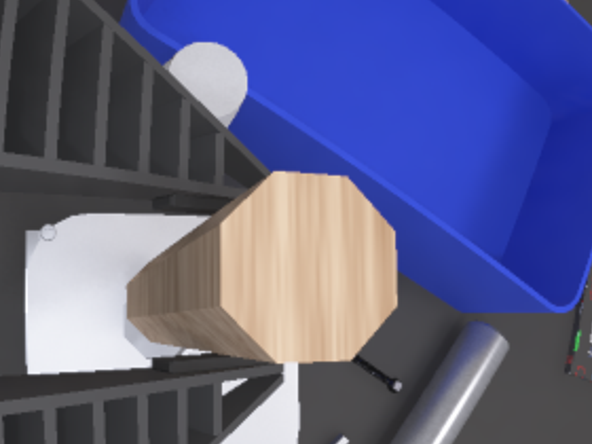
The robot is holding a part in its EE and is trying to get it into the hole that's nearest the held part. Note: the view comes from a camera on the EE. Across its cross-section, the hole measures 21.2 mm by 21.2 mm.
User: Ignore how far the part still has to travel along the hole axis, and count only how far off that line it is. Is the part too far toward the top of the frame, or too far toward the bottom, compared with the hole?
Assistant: Too far toward the top

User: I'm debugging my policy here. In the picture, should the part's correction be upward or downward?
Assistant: Downward

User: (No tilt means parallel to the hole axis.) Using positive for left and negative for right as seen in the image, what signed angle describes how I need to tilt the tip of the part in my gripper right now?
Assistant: 2°
